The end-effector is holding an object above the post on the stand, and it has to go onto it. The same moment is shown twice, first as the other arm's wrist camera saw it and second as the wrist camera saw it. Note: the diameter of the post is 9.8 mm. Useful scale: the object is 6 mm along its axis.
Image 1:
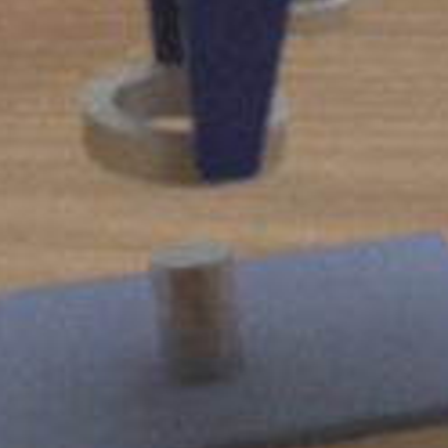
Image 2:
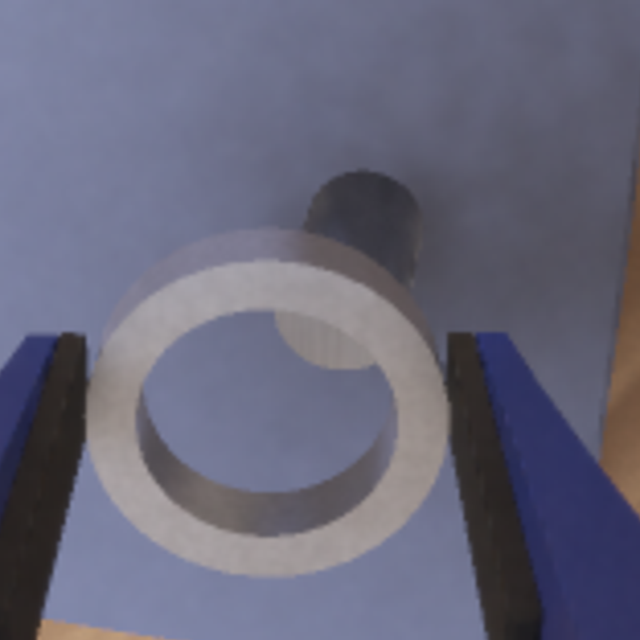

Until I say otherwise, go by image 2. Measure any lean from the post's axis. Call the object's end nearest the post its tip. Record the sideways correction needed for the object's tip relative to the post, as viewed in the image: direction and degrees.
Right, 8°
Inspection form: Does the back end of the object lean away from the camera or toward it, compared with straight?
The back end leans 9° toward the camera.
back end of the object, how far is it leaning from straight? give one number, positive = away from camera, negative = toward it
-9°
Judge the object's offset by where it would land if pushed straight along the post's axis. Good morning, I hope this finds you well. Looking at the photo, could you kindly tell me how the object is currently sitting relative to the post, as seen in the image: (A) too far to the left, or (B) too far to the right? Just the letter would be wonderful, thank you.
A
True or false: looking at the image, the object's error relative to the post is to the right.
False
